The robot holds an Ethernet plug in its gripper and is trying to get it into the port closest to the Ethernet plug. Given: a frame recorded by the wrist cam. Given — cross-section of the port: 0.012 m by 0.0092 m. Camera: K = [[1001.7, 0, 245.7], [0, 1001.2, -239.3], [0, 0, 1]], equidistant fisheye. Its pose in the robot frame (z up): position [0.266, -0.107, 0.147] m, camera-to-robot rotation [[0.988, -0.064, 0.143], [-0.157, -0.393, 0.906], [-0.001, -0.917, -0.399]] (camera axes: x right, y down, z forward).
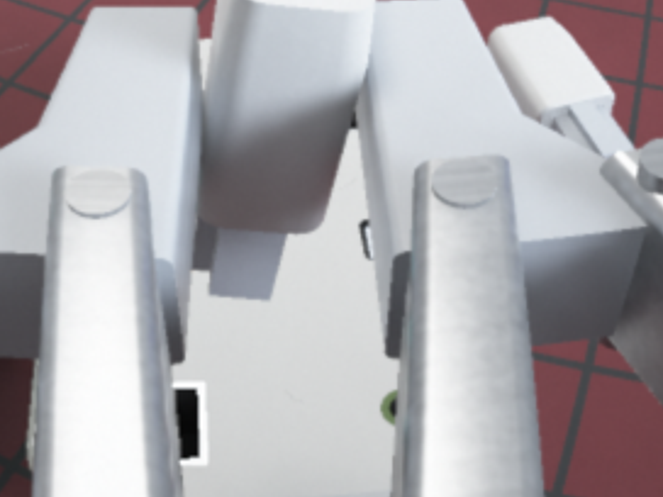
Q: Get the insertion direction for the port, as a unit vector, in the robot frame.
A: [0.00, 0.00, -1.00]

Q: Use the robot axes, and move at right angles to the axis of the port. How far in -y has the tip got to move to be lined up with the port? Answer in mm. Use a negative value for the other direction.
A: +0.2

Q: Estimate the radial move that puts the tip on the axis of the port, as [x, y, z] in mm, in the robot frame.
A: [-9.1, -0.2, 0.0]

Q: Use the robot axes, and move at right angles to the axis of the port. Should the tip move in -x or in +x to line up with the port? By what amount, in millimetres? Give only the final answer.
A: -x, 9.1 mm

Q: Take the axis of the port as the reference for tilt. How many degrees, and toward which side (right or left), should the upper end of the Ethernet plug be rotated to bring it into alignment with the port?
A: 7.6° to the left

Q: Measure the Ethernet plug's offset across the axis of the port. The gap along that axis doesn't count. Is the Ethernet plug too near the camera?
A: No

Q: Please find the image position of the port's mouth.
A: [174, 423]

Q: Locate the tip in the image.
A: [239, 258]

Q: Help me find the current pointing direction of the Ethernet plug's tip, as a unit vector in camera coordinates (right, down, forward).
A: [-0.13, 0.91, 0.39]

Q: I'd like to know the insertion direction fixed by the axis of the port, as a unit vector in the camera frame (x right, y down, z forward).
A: [0.00, 0.92, 0.40]

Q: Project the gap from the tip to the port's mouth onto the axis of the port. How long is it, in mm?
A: 36.4 mm

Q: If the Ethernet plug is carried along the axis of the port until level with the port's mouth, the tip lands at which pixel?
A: [241, 414]

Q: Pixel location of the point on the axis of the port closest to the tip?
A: [157, 269]
